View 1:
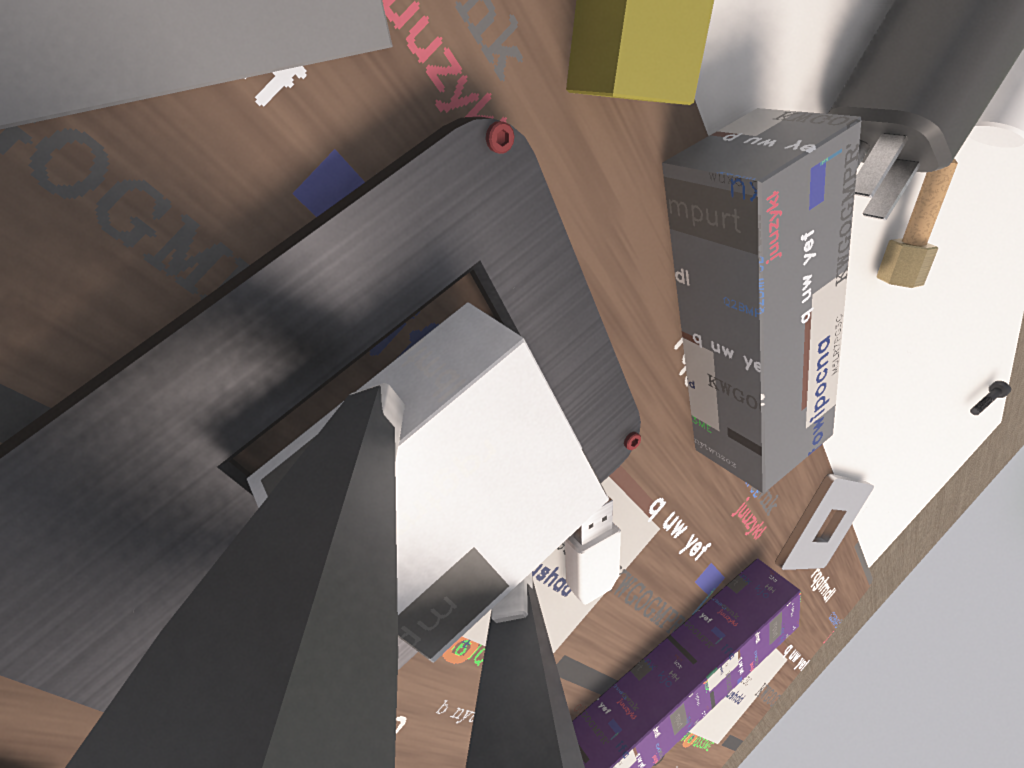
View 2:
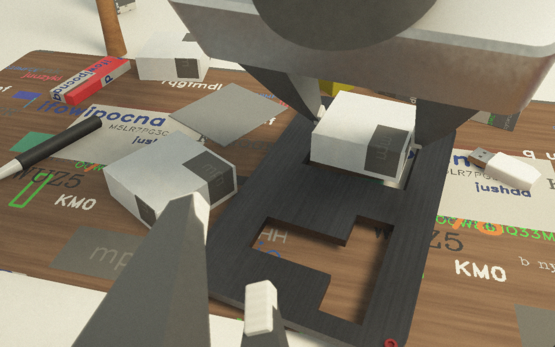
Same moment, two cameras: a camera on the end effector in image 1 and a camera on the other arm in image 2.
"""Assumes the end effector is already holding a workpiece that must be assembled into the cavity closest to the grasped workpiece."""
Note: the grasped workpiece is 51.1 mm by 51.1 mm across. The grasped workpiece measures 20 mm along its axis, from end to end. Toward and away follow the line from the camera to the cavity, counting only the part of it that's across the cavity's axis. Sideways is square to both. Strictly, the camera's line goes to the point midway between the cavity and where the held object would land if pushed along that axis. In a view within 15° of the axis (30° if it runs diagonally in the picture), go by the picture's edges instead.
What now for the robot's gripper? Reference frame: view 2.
Shift the workpiece 2.3 mm away from the viewer. Then push it straight in.
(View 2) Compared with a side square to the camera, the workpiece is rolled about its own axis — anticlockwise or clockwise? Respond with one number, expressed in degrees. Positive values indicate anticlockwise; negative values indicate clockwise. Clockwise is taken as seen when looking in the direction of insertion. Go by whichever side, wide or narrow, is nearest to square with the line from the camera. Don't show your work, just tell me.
-10
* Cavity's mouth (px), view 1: (433, 453)
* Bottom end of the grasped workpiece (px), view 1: (427, 464)
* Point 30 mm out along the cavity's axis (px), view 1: (507, 536)
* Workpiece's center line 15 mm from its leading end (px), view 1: (461, 503)
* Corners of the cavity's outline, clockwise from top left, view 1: (230, 466), (477, 271), (573, 445), (398, 602)
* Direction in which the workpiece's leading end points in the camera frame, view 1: [-0.54, -0.42, 0.73]
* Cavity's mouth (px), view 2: (365, 147)
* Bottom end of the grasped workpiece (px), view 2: (364, 147)
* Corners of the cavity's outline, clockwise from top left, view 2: (335, 114), (421, 133), (403, 188), (305, 162)
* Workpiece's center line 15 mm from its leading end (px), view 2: (367, 126)
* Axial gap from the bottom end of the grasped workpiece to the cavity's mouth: 1.5 mm
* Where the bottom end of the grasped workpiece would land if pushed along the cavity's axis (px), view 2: (364, 149)
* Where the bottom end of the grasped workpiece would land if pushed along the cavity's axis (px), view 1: (424, 460)
